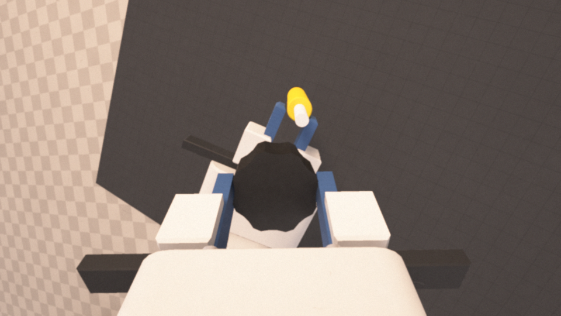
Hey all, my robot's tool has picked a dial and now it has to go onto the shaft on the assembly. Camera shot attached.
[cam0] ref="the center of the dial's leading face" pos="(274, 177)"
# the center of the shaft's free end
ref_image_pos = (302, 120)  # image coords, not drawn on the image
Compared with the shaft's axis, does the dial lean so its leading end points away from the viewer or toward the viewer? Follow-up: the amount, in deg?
2 deg away

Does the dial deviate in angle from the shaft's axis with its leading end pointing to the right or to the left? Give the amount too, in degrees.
4 deg left

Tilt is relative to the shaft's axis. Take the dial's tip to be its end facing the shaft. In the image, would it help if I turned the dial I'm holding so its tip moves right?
Yes

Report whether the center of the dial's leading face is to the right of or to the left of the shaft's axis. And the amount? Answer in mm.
12.7 mm left

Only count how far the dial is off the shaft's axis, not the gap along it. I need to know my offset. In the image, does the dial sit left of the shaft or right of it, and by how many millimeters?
Left of it, 12.7 mm

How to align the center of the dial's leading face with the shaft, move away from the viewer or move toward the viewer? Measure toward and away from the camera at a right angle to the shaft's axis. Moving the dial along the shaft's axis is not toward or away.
toward

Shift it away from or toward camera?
Toward

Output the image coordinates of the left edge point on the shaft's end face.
(295, 120)

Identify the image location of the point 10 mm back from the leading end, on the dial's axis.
(275, 185)

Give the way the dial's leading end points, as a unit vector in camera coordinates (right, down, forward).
[-0.04, -0.28, 0.96]

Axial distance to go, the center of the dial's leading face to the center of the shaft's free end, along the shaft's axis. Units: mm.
Can't tell exactly from nearly end-on: probably 1 to 16 mm. A side view would settle it.

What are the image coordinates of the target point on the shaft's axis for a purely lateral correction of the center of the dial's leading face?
(303, 124)

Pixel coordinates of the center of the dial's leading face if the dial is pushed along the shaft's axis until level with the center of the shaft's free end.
(275, 169)

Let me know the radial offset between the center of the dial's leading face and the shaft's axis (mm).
27.6
